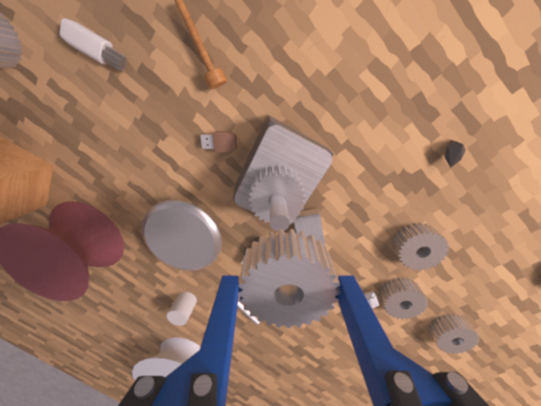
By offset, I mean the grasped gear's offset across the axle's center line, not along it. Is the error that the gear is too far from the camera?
Yes

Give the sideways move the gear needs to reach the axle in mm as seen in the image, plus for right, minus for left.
-1 mm

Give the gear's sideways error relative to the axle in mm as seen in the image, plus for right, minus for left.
+1 mm
